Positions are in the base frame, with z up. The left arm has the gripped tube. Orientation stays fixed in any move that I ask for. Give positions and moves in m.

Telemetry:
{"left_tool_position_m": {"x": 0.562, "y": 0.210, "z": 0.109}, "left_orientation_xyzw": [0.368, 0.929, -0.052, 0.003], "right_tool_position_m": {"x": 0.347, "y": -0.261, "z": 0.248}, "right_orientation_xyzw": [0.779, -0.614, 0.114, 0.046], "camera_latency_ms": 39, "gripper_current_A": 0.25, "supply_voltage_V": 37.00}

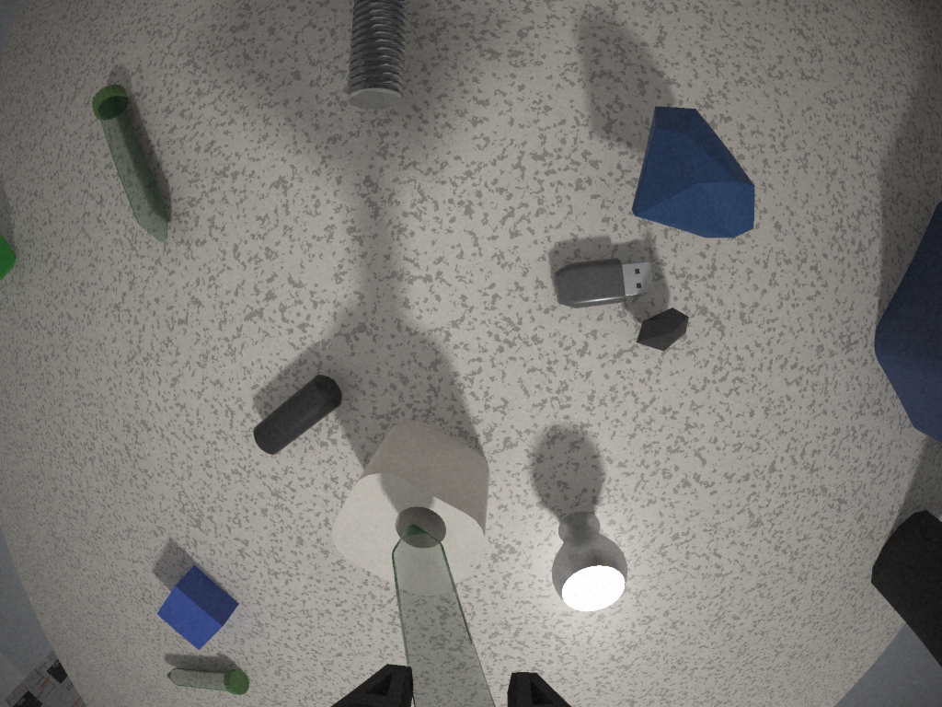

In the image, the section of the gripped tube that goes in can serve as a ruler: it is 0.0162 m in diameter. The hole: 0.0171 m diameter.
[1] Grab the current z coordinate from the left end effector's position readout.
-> 0.109 m
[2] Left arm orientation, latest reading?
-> [0.368, 0.929, -0.052, 0.003]
